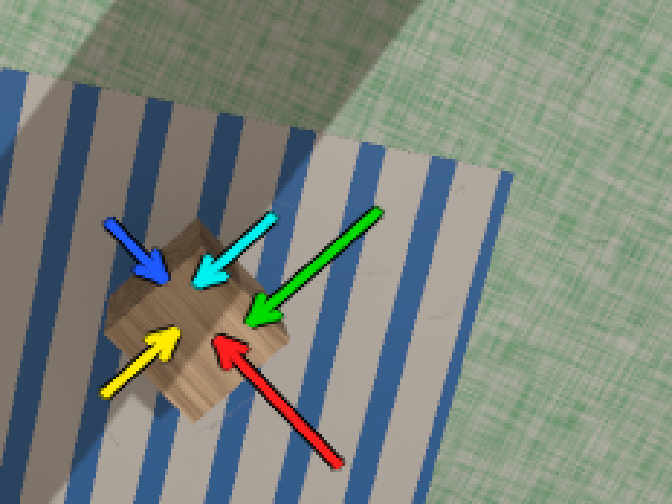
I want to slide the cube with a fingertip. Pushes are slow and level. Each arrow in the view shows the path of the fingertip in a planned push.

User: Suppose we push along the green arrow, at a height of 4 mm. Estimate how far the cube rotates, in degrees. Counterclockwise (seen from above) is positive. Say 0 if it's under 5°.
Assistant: -30
